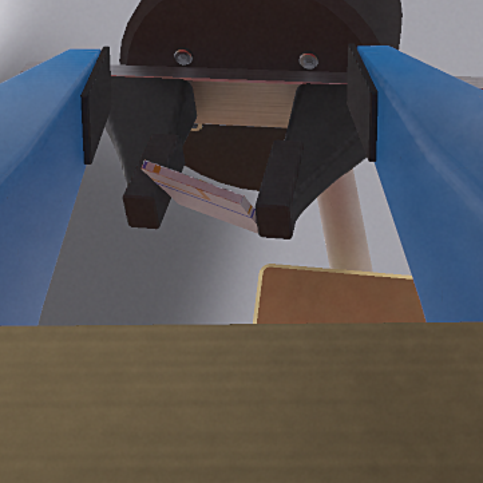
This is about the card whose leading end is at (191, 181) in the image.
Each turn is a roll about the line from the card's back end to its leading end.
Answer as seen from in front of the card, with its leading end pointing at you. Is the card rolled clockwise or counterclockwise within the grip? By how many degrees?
Clockwise, 15°
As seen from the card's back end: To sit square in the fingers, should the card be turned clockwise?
Yes
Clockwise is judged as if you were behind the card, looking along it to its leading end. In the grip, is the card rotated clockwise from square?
No
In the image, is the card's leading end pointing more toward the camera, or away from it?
Toward
